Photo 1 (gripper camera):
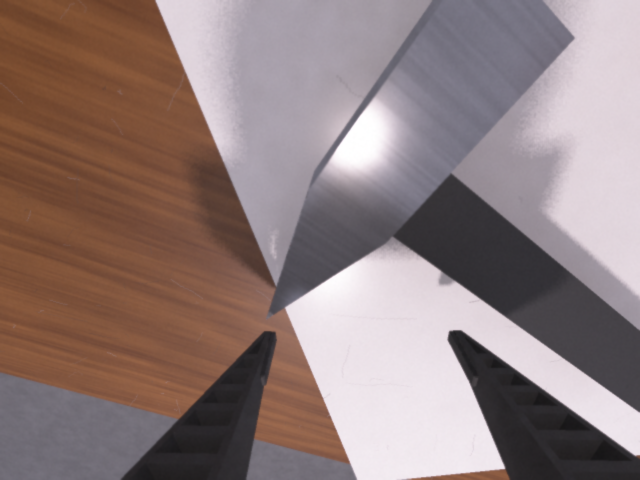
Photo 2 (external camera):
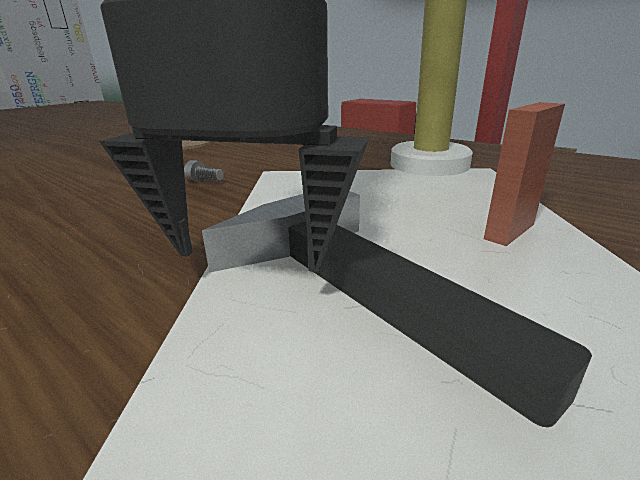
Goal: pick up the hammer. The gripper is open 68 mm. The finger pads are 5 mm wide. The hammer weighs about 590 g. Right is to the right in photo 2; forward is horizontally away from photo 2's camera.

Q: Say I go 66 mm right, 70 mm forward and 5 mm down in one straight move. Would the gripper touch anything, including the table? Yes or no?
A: Yes
